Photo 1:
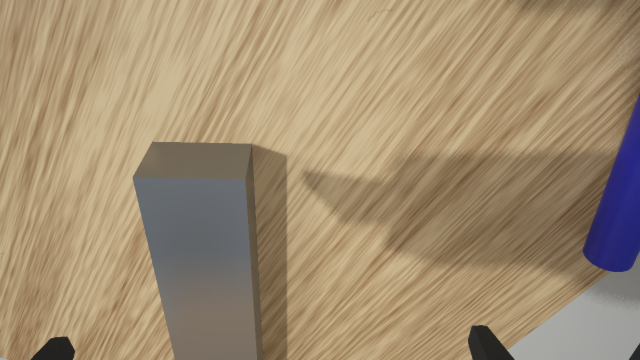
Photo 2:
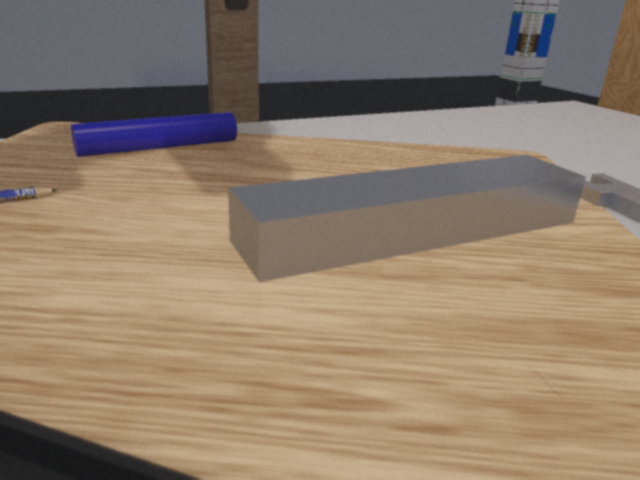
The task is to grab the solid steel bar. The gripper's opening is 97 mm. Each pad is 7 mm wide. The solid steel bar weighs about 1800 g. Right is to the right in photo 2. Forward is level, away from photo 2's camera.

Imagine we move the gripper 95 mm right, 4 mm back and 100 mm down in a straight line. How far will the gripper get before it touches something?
All the way
